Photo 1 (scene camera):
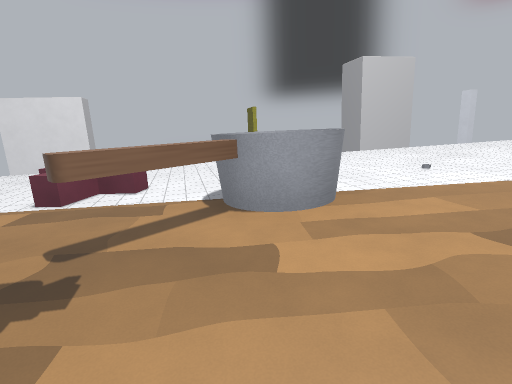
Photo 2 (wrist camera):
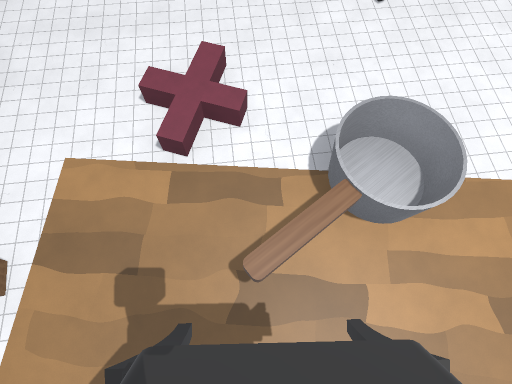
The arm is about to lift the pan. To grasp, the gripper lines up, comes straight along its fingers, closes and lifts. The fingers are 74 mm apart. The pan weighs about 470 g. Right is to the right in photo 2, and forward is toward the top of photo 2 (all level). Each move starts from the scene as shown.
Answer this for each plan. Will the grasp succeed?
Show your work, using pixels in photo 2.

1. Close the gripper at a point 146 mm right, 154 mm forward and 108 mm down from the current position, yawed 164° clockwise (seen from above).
Open fingertips: [376, 166] and [443, 147]
Their height above the table: 46 mm
Way in: a finger hits the pan at [450, 129].
Answer: No.

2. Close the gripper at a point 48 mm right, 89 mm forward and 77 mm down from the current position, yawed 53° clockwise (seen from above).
Open fingertips: [292, 175] and [354, 243]
Their height above the table: 76 mm
Way in: clear.
Between the pads: nothing. They close 19 mm short of it.
Answer: No.
